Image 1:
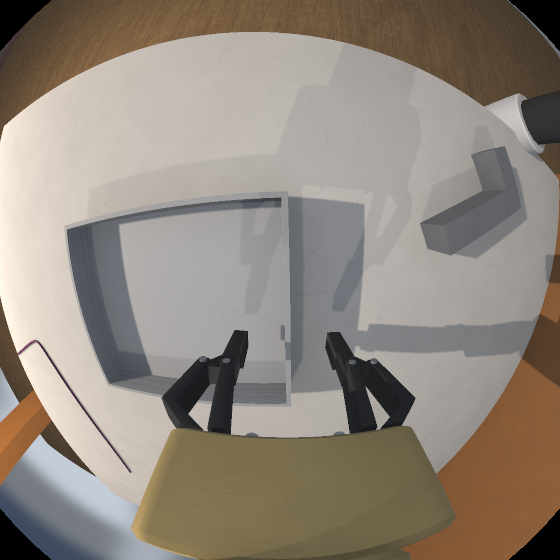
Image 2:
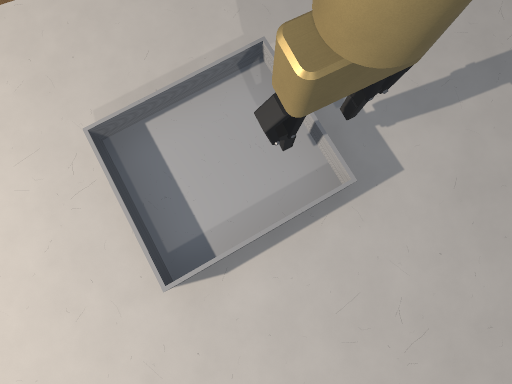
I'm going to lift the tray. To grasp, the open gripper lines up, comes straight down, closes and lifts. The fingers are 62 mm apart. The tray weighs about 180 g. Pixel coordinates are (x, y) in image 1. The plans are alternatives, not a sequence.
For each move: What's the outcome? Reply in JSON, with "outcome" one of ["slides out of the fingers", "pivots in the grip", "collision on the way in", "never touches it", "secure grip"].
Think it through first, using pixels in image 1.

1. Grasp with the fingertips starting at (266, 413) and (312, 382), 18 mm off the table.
Way in: clear.
The fingers overlap it by 14 mm from their tips.
They meet a corner or a slope.
That's too steep for friction to hold.
Answer: {"outcome": "slides out of the fingers"}

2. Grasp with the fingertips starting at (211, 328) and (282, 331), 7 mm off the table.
Way in: a finger hits the tray at (285, 354).
Answer: {"outcome": "collision on the way in"}

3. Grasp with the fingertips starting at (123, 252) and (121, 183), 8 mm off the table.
Way in: clear.
The fingers overlap it by 24 mm from their tips.
Width at the pads: 4 mm
Once gripped, the pads press on it head-on.
Weight: about 180 g
Center of mass: (171, 309), 97 mm horizontally from the middle of where it's gripped
The pads can hold that.
Answer: {"outcome": "secure grip"}

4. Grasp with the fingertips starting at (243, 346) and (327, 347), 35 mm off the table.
Way in: clear.
Between the pads: nothing. They close 3 mm short of it.
Answer: {"outcome": "never touches it"}

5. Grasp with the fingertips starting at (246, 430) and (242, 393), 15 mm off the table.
Way in: a finger hits the tray at (233, 405).
Answer: {"outcome": "collision on the way in"}
